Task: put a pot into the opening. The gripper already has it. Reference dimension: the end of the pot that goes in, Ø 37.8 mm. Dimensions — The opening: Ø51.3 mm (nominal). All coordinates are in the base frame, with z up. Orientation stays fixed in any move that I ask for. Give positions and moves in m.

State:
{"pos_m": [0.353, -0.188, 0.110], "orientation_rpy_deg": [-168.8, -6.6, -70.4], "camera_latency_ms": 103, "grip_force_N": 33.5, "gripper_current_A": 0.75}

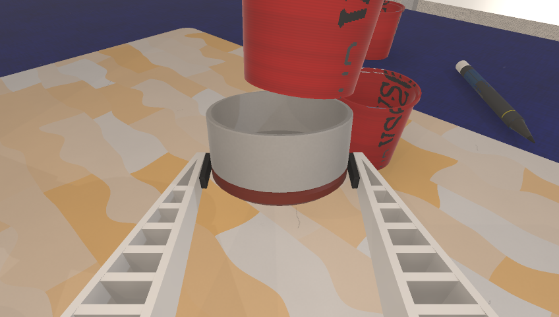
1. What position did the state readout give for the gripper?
[0.353, -0.188, 0.110]
